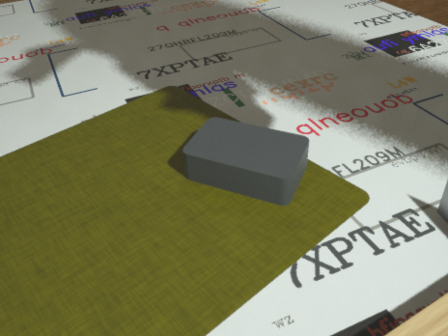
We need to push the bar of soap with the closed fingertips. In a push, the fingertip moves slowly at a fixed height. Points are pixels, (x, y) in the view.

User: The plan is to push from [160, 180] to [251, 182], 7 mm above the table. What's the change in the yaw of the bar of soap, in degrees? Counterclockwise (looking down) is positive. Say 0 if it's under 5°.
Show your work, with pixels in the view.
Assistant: In the view, it goes mostly right.
The center of mass is at [246, 157]. Projected to the push's height, it's at [246, 163].
The push's line passes below the center of mass.
Pushing right, below the center of mass, turns it counterclockwise.
Answer: 18
